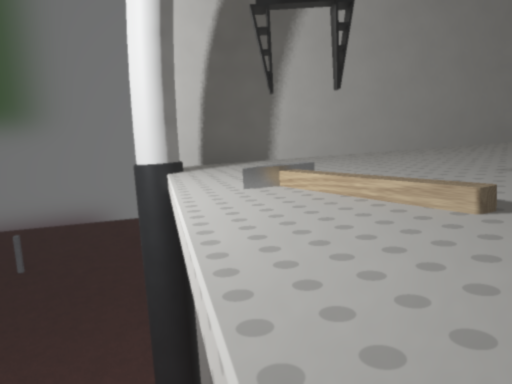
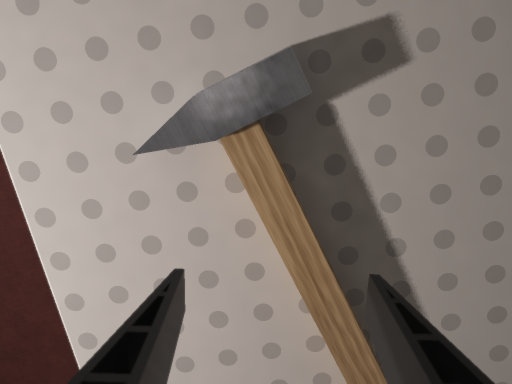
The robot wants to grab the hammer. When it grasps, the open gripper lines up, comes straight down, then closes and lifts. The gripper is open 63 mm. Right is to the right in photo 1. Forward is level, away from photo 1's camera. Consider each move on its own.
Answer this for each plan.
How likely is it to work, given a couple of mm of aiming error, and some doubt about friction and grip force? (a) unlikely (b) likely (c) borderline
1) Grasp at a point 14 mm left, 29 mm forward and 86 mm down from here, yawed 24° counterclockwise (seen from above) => b
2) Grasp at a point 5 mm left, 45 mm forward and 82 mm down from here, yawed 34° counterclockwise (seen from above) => a
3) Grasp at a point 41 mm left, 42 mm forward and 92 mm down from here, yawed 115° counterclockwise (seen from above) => b
